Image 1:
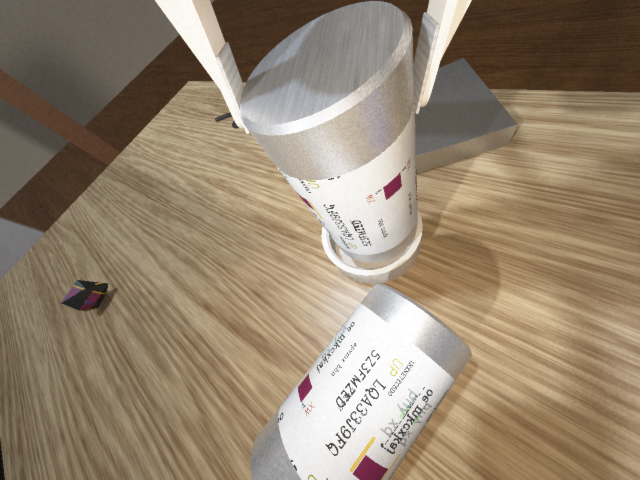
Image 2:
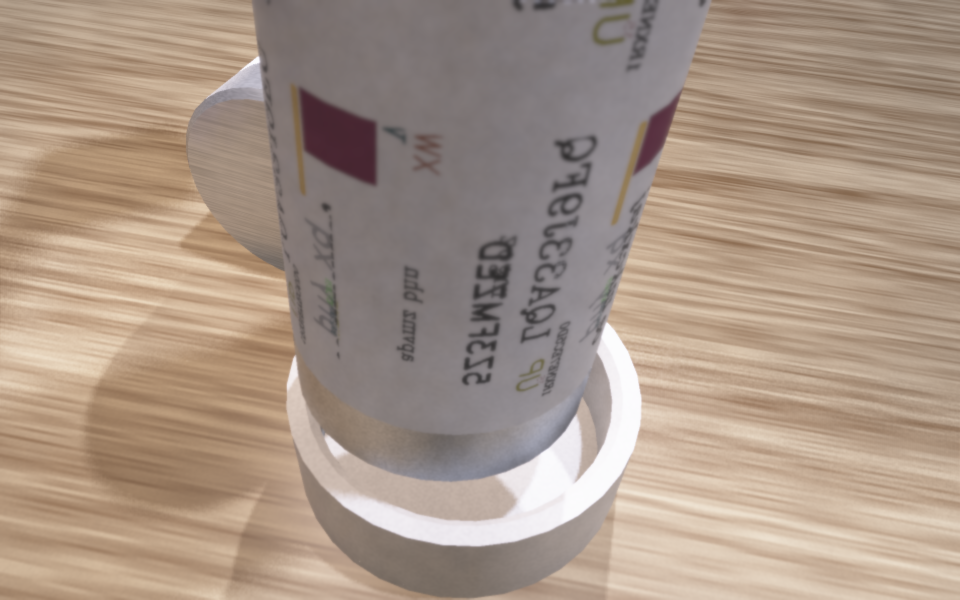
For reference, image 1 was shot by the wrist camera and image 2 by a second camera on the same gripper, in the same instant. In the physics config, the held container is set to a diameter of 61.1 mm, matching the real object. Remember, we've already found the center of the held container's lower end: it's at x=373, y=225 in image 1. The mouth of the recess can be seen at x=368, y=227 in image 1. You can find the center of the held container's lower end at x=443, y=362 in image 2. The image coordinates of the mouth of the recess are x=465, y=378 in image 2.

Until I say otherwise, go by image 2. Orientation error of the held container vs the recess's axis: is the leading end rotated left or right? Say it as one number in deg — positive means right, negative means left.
-2

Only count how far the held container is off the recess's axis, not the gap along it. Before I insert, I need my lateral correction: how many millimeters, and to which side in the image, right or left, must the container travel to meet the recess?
5.1 mm, right

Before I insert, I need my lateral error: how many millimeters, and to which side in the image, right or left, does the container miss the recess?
5.1 mm, left

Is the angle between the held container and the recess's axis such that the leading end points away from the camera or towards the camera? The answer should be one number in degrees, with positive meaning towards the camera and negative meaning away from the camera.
1
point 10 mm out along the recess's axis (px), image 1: x=366, y=221
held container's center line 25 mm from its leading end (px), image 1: x=367, y=207
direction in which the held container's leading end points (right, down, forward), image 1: [0.37, 0.40, 0.84]
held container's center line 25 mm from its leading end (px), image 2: x=451, y=277
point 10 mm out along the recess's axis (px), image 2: x=467, y=349
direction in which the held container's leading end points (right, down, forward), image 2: [-0.10, 0.71, 0.70]
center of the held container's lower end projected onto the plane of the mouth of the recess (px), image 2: x=442, y=377
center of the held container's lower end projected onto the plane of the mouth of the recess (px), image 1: x=374, y=228

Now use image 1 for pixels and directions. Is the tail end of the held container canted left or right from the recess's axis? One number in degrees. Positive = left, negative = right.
3
